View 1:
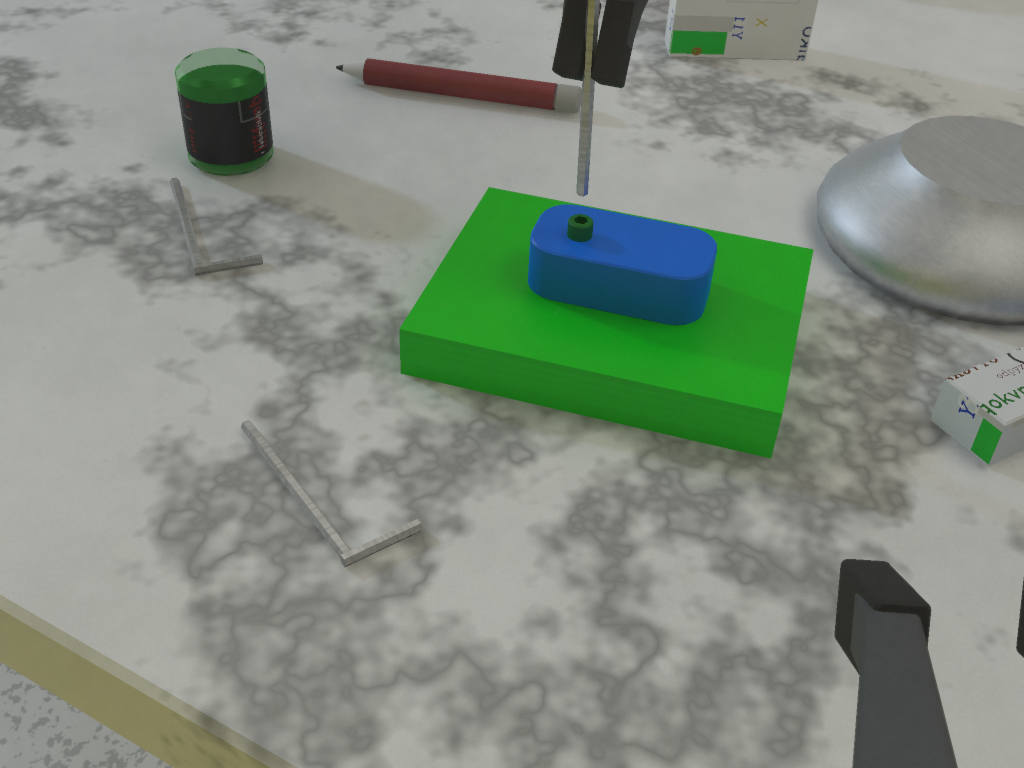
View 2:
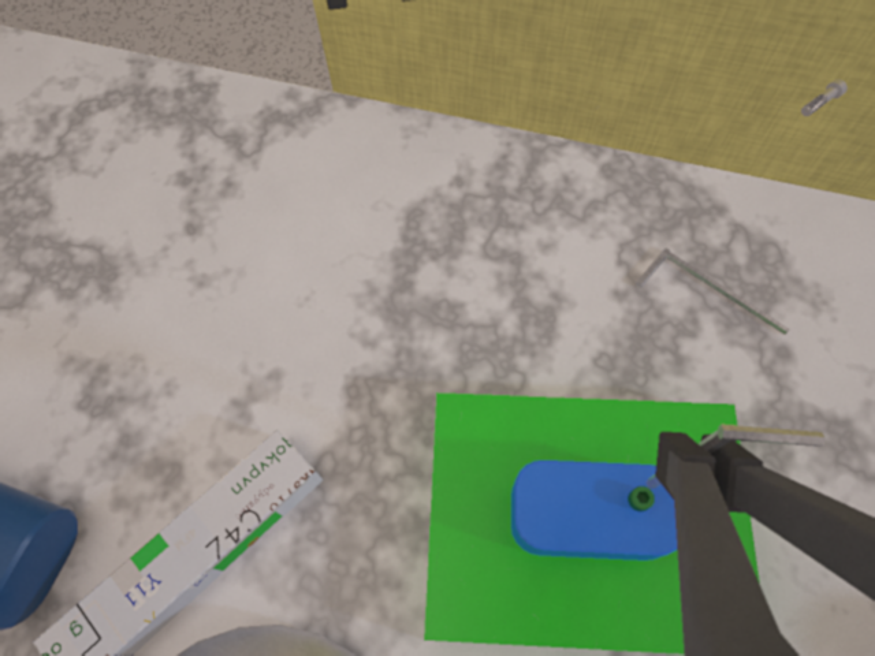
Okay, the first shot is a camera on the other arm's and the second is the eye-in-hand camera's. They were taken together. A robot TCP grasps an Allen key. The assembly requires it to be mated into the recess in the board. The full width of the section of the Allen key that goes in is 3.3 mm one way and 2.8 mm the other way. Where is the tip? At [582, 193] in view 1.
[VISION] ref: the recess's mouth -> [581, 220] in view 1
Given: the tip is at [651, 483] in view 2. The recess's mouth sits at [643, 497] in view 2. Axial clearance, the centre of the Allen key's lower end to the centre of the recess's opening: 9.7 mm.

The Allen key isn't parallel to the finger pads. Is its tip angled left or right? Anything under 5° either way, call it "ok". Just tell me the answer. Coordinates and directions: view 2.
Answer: ok

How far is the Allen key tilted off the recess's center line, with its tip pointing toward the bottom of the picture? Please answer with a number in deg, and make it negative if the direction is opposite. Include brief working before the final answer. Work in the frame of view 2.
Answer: Tip at [651, 483]
50 mm back along its center line: [718, 439]
If it were straight, that would be at [711, 438]
The difference has a component of 0.9 px toward the bottom of the picture
At about 4.51 px/mm, that's 0.9 / 4.51 = 0.2 mm
Its back end leans asin(0.2 / 50) = 0° that way
=> 0

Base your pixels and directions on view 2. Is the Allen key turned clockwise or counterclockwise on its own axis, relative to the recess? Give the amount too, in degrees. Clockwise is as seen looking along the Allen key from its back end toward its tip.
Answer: Hard to tell from this view: somewhere between 7° clockwise and 22° counterclockwise. I'd look again from closer, or from another side.

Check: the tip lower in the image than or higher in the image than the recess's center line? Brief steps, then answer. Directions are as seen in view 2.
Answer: Tip at [651, 483], recess at [643, 497]
Gap along the axis ≈ 9.7 mm
Pushed straight in, it lands at [642, 490]
Its miss has a component of 7.3 px toward the top of the picture
Scale that way ≈ 3.39 px/mm
Offset = 7.3 / 3.39 = 2.2 mm
=> Higher
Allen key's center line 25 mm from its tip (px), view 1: [587, 109]
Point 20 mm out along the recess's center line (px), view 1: [586, 156]
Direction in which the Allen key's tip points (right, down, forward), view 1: [-0.01, 0.77, 0.64]
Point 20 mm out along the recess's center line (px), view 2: [662, 484]
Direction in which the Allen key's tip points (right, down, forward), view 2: [0.00, 0.41, 0.91]
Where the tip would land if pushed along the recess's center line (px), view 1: [579, 224]

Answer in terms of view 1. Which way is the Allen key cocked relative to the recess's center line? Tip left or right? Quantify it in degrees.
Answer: 2° right

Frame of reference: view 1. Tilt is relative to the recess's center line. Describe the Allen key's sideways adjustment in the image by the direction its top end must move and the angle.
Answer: Right, 2°
